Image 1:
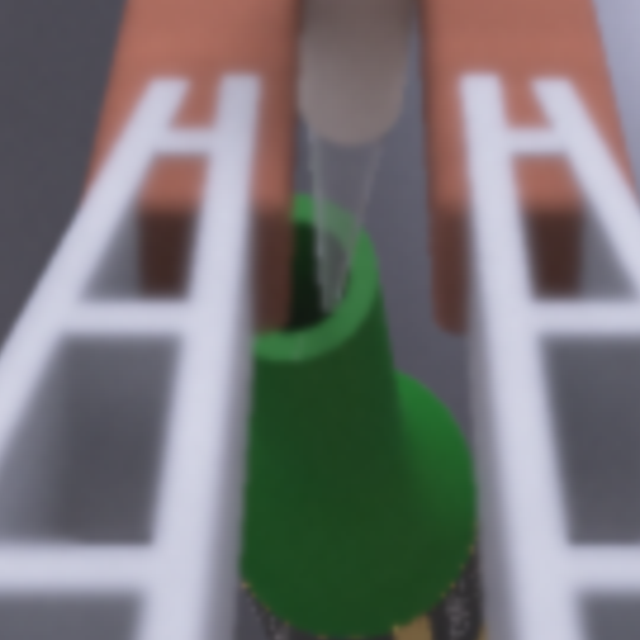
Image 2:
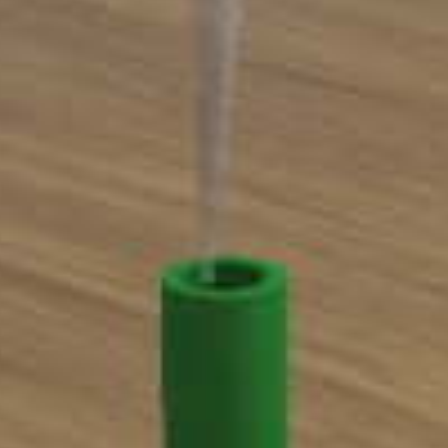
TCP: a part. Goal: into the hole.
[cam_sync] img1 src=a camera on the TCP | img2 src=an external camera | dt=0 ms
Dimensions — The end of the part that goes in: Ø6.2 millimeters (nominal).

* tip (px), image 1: (330, 307)
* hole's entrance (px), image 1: (290, 275)
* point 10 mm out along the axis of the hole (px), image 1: (278, 229)
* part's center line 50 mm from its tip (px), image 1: (356, 28)
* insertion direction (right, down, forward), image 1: [0.07, 0.59, 0.81]
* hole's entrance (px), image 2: (224, 276)
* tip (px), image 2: (206, 280)
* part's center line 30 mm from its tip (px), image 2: (213, 48)
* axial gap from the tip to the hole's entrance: 1 mm
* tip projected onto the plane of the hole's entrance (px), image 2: (207, 288)
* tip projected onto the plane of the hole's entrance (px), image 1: (331, 311)
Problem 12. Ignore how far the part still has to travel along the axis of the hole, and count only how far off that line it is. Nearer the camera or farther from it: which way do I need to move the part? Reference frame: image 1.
Farther from it.
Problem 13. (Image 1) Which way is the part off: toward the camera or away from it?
Toward the camera, 4 mm.
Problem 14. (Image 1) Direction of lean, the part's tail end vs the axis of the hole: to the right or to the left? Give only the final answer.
right
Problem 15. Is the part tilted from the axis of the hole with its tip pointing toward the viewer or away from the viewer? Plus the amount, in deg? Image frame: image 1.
away, 2 degrees
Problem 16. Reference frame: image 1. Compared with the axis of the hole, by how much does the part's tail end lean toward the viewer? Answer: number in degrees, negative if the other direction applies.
2
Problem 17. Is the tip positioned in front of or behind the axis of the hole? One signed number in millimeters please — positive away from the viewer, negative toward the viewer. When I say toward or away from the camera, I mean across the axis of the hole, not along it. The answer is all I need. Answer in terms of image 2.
-5
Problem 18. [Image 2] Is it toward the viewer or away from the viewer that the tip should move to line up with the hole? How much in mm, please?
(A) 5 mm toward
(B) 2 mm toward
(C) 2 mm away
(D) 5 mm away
D
